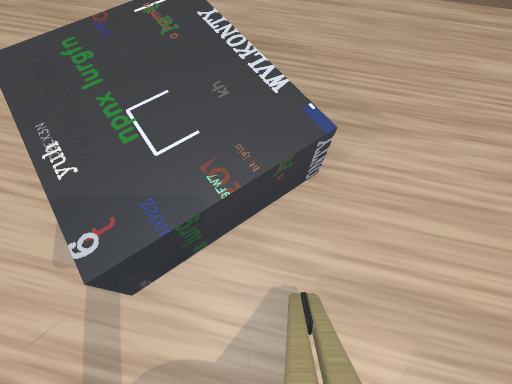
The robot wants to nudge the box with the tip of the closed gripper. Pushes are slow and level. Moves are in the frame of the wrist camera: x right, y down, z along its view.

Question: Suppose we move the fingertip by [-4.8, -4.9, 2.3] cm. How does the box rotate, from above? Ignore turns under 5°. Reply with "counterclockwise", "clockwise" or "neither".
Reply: neither
